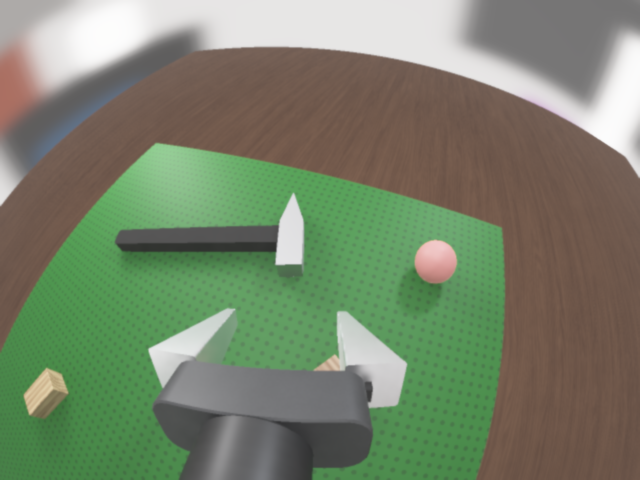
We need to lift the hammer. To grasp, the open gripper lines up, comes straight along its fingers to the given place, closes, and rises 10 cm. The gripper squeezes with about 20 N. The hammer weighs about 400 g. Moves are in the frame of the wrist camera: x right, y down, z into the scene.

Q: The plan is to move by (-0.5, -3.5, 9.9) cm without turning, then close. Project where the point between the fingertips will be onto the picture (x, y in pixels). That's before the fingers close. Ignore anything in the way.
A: (292, 258)

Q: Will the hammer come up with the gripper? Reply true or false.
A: true

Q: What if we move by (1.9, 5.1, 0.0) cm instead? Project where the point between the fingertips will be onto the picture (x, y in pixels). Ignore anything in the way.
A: (313, 384)

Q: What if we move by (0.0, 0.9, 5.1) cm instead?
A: (293, 312)

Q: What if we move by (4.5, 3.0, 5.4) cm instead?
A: (344, 333)

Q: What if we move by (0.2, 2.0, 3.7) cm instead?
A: (293, 329)
